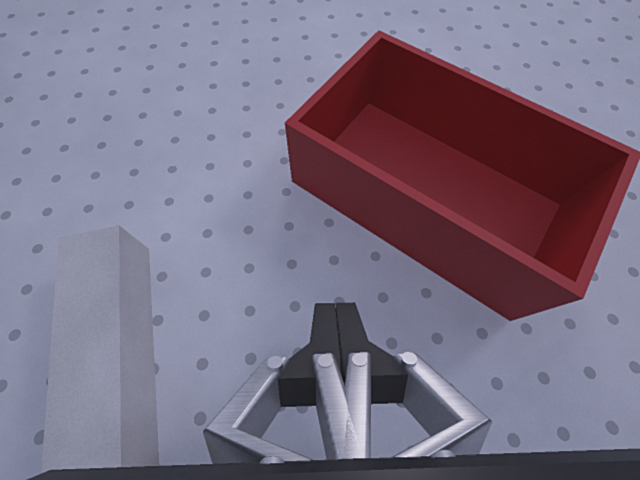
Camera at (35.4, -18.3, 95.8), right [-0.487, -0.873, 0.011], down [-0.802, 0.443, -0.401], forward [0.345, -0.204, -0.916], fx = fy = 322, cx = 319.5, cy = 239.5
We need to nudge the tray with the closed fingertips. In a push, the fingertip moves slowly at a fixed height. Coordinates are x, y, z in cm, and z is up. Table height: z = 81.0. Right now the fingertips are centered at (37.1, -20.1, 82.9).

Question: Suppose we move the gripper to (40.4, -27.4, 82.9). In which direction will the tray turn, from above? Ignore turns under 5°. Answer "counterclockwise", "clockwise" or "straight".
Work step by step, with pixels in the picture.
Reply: The push goes from (334, 315) to (431, 179).
In the picture, it goes mostly up.
The center of mass is at (437, 175).
The push's line passes through the center of mass.
Pushing up, through the center of mass, slides it with almost no turn.
Answer: straight

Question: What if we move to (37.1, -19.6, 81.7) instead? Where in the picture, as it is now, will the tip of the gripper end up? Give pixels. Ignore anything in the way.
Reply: (324, 326)
